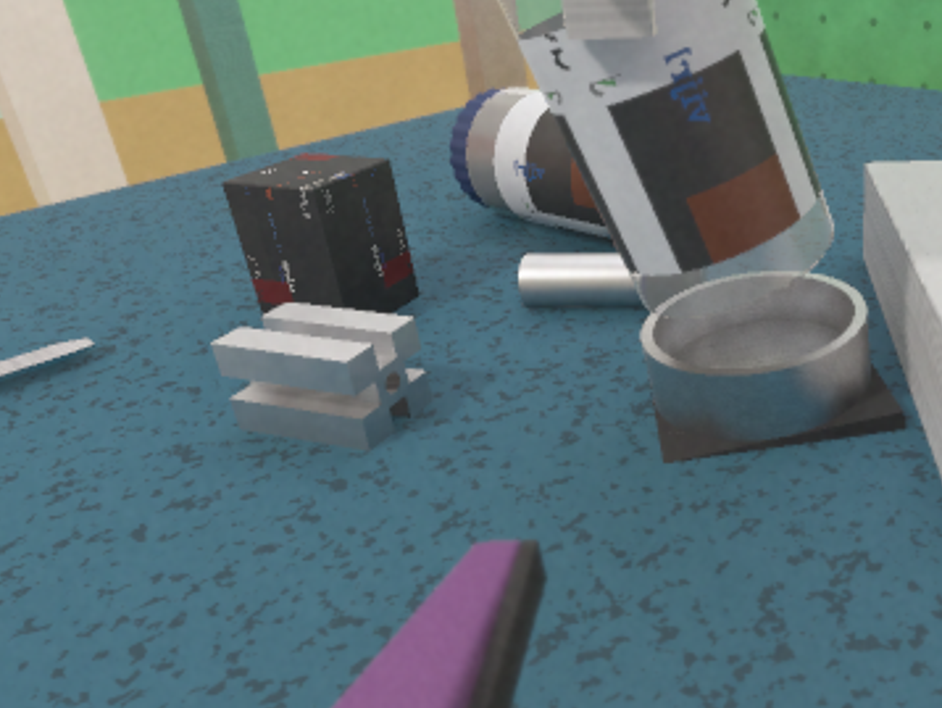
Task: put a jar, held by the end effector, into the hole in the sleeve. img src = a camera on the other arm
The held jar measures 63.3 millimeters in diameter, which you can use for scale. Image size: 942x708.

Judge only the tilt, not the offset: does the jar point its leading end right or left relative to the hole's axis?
right

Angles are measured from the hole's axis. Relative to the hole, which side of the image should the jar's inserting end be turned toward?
Left
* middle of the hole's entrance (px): (753, 317)
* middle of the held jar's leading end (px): (739, 265)
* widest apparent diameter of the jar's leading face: 192 px
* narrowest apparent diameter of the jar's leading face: 73 px
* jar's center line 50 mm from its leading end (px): (676, 114)
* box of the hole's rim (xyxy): [652, 275, 854, 368]
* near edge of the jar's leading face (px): (744, 306)
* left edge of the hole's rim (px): (652, 331)

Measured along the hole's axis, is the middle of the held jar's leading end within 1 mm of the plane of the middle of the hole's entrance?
no
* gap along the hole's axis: 17 mm
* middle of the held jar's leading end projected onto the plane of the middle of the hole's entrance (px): (746, 316)
